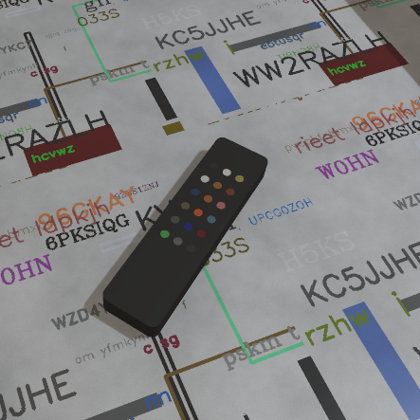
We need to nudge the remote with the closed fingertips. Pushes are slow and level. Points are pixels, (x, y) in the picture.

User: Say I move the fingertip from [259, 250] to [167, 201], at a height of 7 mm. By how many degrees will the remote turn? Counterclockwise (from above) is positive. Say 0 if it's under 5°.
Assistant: 38
